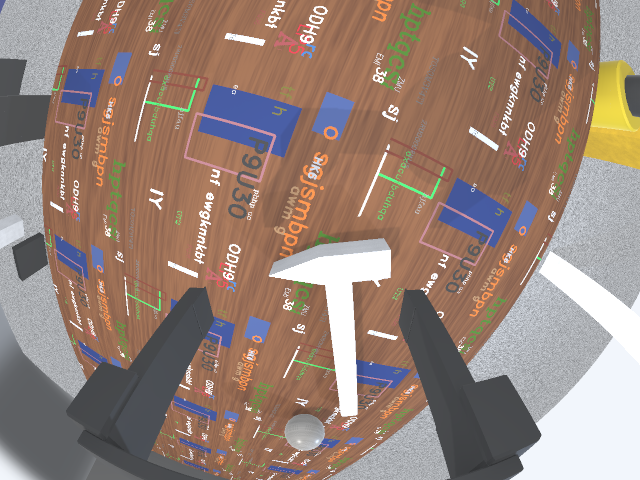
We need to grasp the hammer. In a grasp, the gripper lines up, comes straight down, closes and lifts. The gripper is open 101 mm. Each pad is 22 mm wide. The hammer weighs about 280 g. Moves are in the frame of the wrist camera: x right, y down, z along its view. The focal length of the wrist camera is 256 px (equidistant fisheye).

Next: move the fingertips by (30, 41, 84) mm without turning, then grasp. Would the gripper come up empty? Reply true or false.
false

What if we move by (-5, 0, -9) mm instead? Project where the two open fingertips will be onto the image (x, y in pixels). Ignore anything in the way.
(195, 307) and (397, 311)

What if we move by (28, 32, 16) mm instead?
(269, 350) and (431, 345)

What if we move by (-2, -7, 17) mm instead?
(217, 285) and (389, 287)

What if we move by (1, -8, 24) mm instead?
(226, 282) and (391, 283)

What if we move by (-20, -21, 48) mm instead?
(211, 258) and (352, 259)

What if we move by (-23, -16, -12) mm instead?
(161, 275) and (362, 280)
